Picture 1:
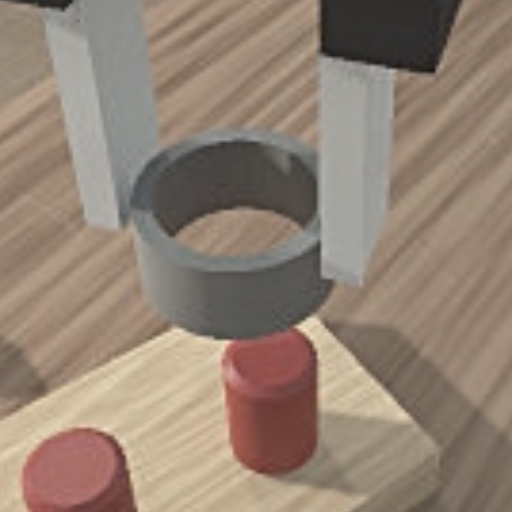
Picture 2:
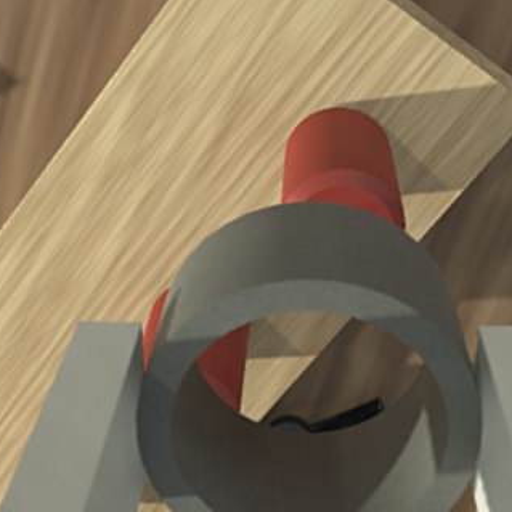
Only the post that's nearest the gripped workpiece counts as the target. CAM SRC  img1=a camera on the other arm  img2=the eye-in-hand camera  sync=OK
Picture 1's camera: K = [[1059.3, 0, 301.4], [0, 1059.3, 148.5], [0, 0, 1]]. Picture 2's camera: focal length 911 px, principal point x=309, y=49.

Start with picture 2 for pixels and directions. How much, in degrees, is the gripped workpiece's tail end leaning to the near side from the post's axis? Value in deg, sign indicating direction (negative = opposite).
0

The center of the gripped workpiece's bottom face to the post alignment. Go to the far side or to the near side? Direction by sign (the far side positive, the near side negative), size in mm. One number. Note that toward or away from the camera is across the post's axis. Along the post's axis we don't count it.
-0.2
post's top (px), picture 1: x=269, y=354
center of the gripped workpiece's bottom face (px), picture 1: x=240, y=263
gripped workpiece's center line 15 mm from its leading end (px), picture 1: x=236, y=210
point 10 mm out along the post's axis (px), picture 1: x=268, y=324
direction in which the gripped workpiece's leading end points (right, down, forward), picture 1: [0.01, 0.76, 0.65]
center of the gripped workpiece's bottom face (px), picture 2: x=310, y=334
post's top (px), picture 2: x=342, y=233
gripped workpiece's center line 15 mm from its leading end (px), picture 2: x=309, y=407
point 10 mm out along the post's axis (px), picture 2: x=344, y=264
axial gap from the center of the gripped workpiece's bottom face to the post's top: 27.8 mm
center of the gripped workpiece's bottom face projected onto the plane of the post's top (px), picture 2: x=310, y=235
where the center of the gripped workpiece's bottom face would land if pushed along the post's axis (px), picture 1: x=246, y=350

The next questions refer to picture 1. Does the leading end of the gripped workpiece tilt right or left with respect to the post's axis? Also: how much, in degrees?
0°
